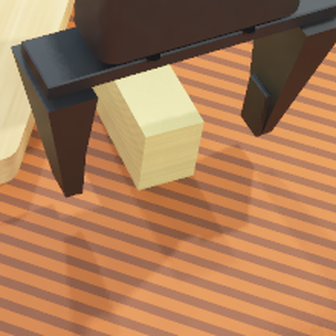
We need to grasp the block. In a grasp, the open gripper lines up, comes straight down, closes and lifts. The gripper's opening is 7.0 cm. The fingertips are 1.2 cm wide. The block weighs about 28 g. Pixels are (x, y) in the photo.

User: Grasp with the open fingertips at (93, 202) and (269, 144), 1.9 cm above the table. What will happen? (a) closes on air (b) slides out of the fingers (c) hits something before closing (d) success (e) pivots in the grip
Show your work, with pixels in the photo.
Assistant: Way in: clear.
Between the pads: nothing. They close 0.5 cm to the side of it.
Answer: a
